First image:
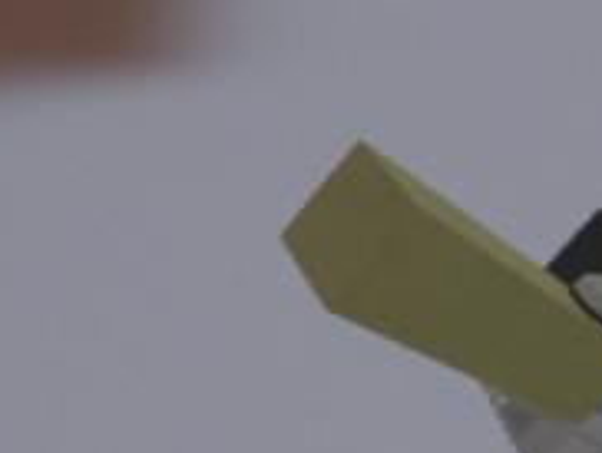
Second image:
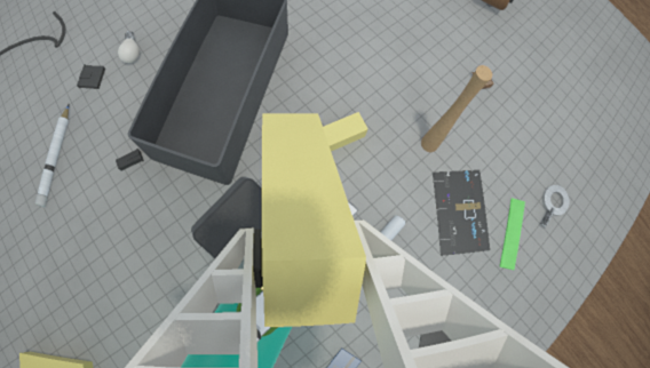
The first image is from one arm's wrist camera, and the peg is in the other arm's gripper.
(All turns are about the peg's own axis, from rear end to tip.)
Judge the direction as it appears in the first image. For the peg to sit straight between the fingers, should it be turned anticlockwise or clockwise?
clockwise
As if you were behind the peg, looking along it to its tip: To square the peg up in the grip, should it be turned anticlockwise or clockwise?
anticlockwise
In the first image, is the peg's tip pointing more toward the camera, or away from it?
toward
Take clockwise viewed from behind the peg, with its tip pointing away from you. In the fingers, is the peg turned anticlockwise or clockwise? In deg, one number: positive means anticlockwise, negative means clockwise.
-4
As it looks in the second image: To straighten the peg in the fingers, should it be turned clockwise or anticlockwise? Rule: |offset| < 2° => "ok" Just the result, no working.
anticlockwise
